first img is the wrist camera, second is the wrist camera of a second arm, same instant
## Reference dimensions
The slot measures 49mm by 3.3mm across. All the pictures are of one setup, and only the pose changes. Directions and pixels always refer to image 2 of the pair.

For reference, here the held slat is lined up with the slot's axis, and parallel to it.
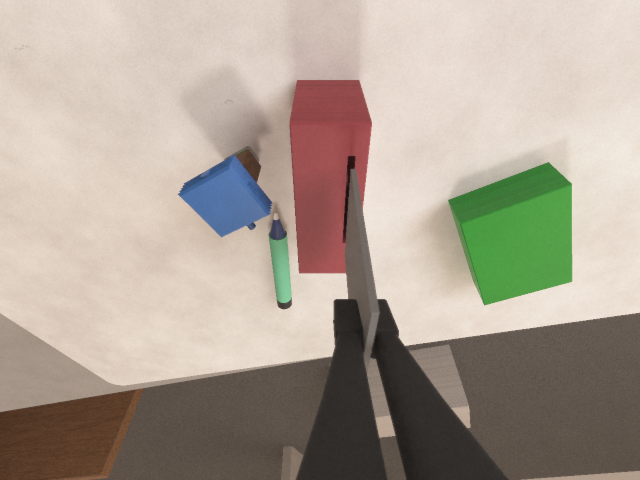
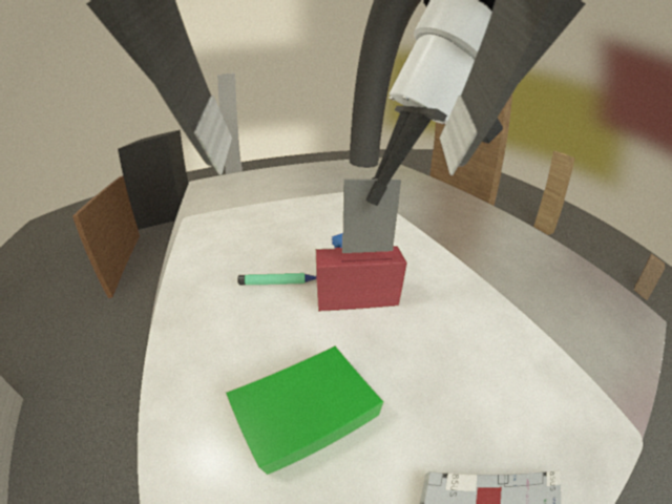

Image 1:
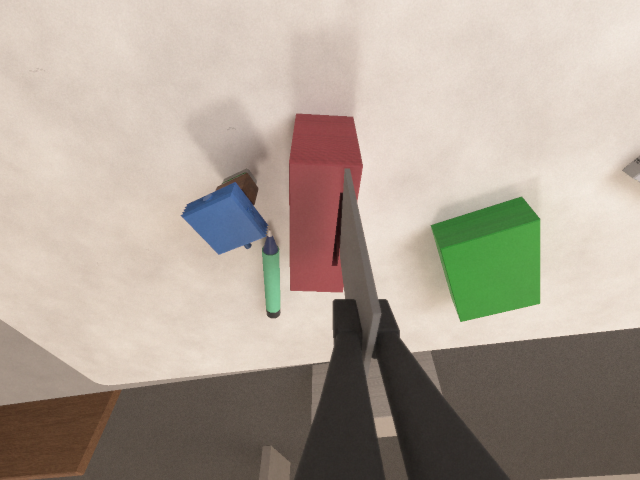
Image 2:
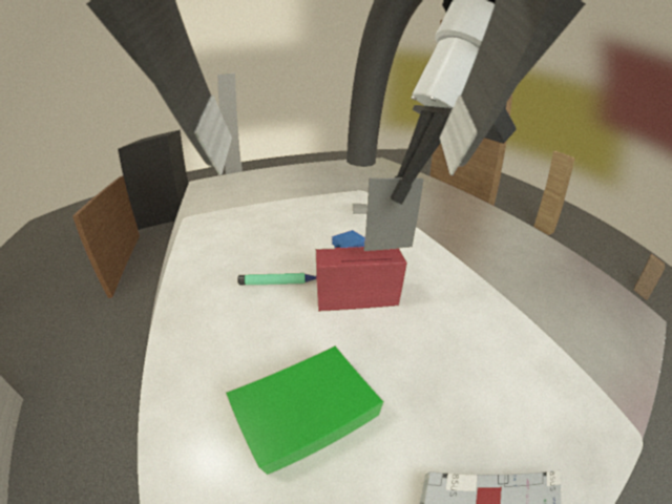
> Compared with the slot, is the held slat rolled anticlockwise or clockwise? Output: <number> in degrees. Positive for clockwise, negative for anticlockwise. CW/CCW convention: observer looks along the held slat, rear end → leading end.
-3

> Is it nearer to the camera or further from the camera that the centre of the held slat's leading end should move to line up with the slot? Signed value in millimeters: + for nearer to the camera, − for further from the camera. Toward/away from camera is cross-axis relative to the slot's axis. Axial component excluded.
6

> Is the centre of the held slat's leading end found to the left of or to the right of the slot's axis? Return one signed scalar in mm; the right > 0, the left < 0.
19

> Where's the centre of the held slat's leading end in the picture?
[388, 248]

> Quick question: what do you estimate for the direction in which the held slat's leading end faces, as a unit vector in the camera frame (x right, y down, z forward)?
[-0.01, 0.83, 0.56]

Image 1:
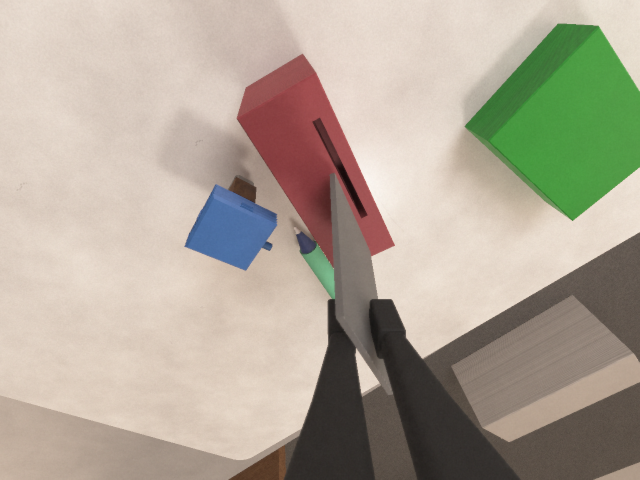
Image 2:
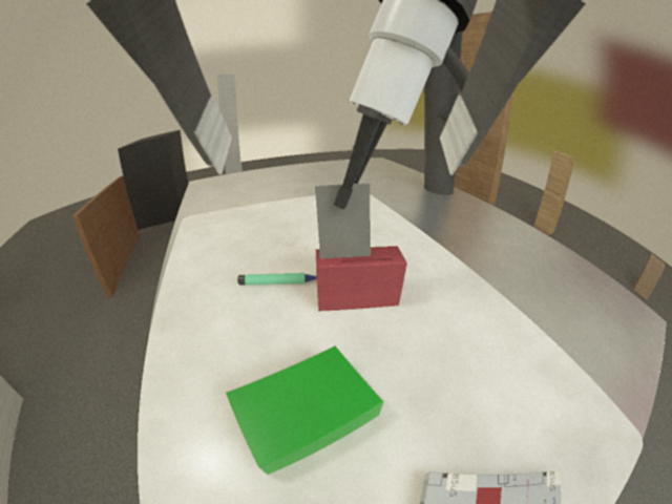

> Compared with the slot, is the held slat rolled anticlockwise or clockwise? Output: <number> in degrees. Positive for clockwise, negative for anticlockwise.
3

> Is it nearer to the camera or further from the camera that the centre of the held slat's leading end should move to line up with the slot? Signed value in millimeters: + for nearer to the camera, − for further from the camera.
1

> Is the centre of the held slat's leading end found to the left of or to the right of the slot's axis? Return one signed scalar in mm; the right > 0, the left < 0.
-21

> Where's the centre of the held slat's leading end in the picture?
[345, 257]

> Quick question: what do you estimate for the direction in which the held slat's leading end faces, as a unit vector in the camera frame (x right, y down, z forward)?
[0.05, 0.92, 0.39]

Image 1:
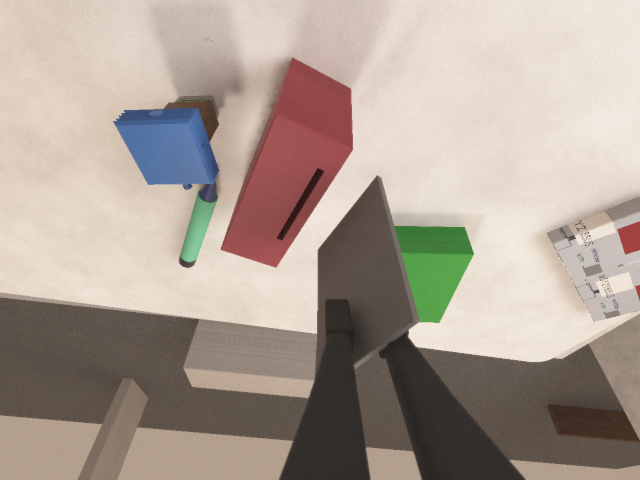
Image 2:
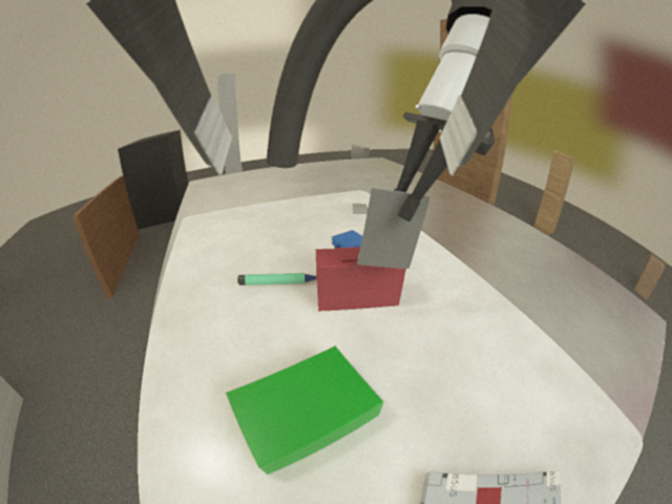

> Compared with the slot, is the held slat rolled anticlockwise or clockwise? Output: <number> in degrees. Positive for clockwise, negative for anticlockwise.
4

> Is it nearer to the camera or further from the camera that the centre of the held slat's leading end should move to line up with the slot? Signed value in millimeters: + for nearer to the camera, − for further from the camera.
-16

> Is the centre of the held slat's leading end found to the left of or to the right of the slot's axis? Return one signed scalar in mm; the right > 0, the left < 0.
16

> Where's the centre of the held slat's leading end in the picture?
[383, 266]

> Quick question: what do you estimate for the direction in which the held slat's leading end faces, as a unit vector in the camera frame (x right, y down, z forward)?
[-0.12, 0.85, 0.51]
